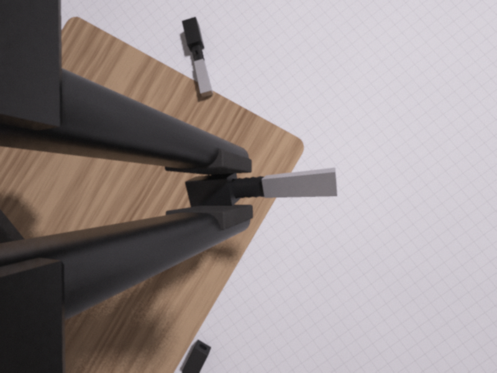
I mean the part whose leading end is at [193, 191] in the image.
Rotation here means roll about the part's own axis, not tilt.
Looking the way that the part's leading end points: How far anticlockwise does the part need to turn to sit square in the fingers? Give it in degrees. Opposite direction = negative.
-17
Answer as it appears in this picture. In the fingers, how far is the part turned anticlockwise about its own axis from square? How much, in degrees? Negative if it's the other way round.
17
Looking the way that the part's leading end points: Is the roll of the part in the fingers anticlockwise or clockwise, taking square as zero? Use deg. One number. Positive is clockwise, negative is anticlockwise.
-17
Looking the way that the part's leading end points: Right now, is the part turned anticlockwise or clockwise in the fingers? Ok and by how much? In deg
anticlockwise, 17 degrees
